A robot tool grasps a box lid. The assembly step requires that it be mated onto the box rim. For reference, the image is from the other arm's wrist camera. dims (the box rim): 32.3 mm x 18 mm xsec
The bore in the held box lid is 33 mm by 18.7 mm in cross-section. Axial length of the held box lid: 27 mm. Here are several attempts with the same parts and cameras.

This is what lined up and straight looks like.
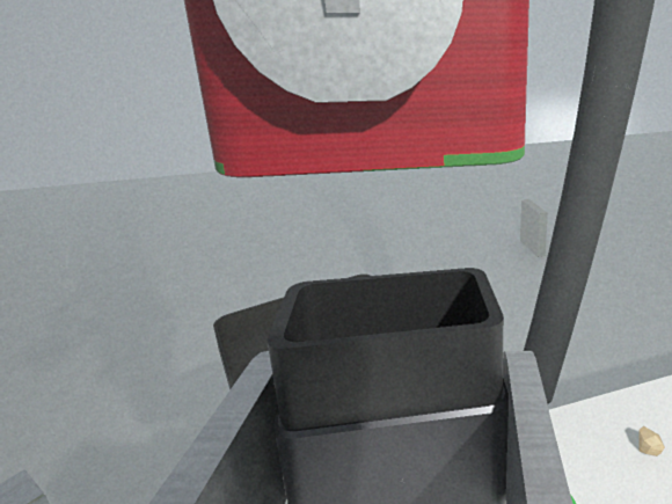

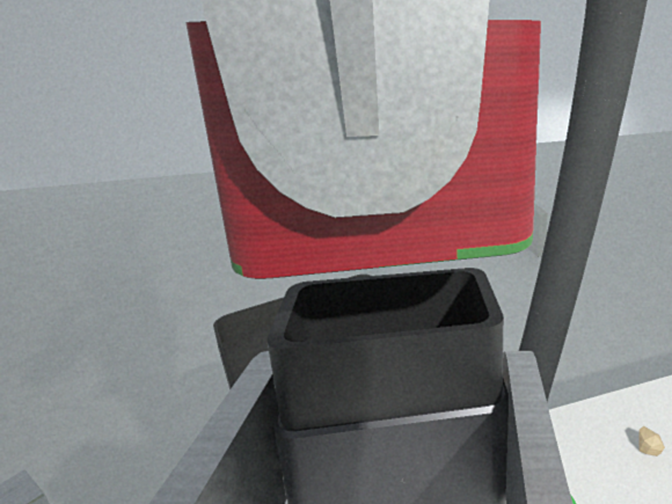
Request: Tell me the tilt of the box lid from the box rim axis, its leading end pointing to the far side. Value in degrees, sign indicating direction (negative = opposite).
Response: 0.0

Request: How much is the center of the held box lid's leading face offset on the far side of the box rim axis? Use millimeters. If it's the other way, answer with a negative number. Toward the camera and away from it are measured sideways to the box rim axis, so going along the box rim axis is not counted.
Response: -2

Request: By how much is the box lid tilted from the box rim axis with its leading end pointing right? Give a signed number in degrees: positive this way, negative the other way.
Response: 0.0

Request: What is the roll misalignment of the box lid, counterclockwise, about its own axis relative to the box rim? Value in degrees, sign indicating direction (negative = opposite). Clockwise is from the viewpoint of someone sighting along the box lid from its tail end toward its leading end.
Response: 2.2

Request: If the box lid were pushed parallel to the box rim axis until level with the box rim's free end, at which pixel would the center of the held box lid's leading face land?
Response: (393, 310)

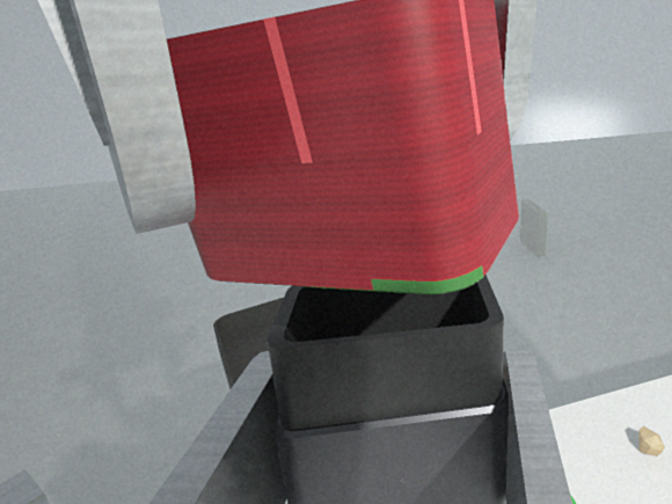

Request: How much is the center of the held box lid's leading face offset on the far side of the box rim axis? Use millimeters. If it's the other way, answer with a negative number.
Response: -7

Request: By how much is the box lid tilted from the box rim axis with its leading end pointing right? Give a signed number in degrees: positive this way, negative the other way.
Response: 7.6

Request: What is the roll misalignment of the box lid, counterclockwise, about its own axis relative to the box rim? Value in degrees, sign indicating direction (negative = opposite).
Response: -28.7

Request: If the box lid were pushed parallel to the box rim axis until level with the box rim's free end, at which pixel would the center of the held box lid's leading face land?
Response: (374, 329)

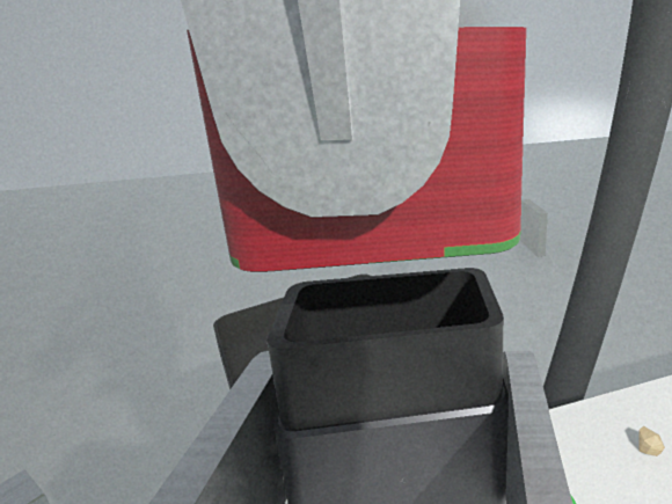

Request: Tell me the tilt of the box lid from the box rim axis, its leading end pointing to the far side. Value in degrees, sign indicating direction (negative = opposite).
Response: 0.2

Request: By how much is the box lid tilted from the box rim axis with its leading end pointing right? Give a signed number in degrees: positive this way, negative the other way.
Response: 0.0

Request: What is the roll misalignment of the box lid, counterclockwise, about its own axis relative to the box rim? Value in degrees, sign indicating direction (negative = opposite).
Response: 0.0

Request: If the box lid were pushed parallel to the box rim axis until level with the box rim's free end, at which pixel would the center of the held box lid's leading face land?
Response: (387, 302)

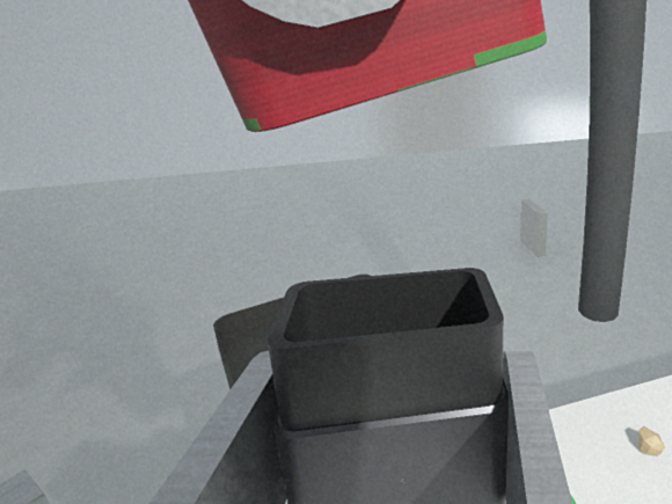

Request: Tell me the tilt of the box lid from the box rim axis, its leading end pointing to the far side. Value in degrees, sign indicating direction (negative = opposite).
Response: 4.3

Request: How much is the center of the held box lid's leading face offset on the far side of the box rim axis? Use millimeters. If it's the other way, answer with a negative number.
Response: 0

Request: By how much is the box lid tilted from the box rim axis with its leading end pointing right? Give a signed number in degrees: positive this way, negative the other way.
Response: 13.9

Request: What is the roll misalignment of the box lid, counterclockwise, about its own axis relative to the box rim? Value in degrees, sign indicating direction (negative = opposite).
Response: 7.8

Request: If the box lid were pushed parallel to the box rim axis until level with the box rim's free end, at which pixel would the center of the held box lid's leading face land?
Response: (408, 299)

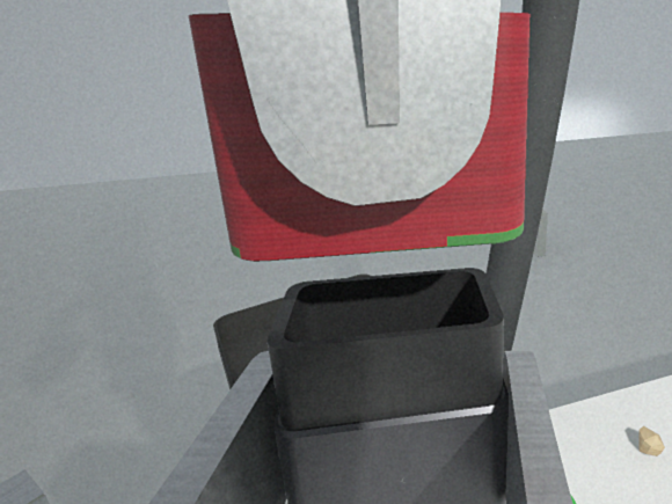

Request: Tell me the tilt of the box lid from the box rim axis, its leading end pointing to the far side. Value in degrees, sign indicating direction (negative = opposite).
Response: -0.4

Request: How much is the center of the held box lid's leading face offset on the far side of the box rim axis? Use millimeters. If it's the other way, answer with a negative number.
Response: 0

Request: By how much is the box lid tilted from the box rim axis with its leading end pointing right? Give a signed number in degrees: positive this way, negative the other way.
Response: 0.0

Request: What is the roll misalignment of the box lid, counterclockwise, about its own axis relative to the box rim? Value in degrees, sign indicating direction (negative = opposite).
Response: 0.0

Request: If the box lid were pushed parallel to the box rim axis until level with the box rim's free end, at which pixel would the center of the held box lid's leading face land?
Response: (390, 302)

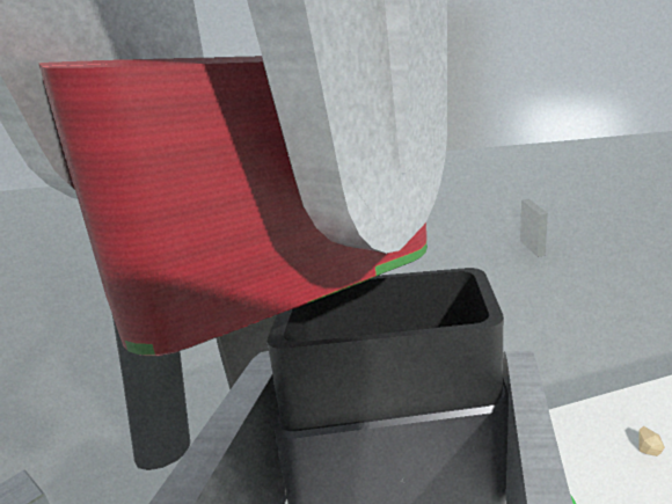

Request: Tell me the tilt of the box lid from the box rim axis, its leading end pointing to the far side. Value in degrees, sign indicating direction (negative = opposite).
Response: 0.0

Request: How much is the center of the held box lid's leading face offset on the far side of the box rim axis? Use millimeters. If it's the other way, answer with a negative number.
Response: -2

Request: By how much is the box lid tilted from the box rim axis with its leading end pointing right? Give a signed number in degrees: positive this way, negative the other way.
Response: 0.0

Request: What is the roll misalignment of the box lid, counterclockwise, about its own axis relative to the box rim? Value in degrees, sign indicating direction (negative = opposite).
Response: 33.4

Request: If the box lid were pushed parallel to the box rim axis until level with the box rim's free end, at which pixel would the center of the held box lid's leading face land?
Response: (290, 324)

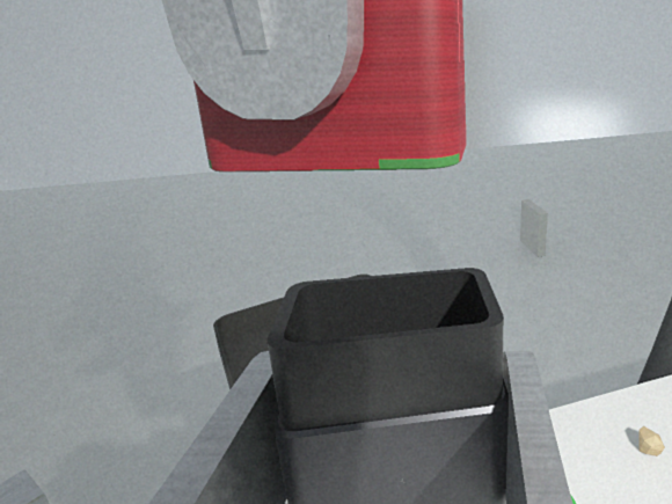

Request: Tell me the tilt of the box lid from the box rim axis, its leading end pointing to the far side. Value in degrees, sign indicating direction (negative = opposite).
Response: -2.5

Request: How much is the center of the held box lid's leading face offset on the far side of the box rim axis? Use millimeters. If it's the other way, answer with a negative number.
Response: 12

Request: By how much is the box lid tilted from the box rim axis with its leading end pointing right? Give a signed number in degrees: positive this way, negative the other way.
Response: 0.4

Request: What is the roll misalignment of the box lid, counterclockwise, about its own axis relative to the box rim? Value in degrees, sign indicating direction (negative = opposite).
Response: -12.5

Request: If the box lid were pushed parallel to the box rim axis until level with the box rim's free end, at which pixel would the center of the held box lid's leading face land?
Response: (359, 269)
